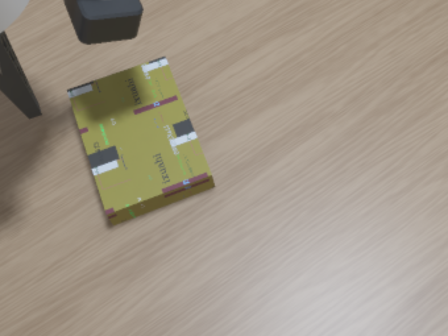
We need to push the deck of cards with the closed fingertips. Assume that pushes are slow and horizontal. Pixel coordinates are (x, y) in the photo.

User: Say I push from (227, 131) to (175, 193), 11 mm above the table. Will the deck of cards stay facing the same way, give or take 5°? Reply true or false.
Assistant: false
